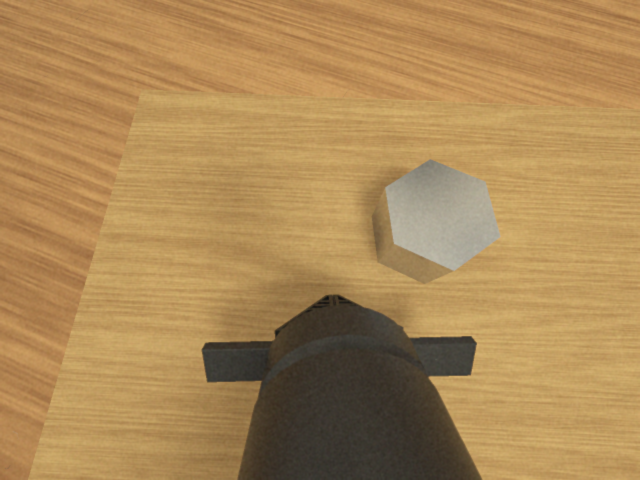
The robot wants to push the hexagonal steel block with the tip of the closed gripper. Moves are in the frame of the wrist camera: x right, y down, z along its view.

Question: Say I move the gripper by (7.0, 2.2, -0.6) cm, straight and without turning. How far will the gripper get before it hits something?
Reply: All the way

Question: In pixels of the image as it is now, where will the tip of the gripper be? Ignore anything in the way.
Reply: (450, 341)

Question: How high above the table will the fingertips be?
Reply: 1.4 cm
